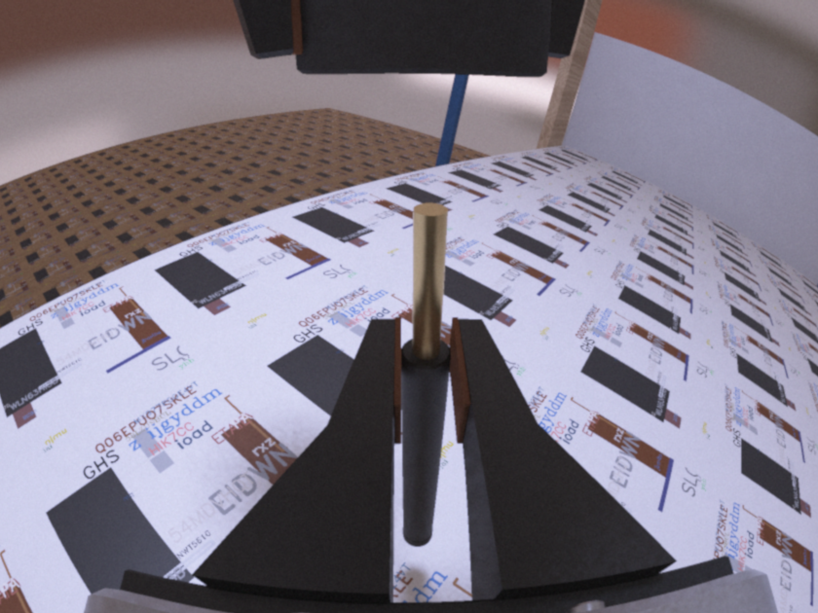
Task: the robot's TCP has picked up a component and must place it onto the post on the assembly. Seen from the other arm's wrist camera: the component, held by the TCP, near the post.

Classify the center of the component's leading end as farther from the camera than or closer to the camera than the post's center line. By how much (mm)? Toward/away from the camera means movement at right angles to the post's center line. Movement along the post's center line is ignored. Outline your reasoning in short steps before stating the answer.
Leading end at (421, 66), post at (430, 209)
Gap along the axis ≈ 27.6 mm
Pushed straight on, it lands at (420, 202)
Its miss has a component of 6.5 px farther from the camera
Scale that way ≈ 1.84 px/mm
Offset = 6.5 / 1.84 = 3.5 mm
Answer: 3.5 mm farther
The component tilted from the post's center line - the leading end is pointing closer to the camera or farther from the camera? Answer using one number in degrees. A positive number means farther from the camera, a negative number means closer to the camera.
0
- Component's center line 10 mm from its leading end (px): (421, 14)
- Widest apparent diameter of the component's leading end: 248 px
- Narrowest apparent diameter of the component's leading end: 16 px
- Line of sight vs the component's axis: 87 degrees
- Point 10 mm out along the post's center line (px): (431, 160)
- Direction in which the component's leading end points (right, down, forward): [0.01, 0.75, 0.66]
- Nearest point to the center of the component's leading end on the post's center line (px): (433, 67)
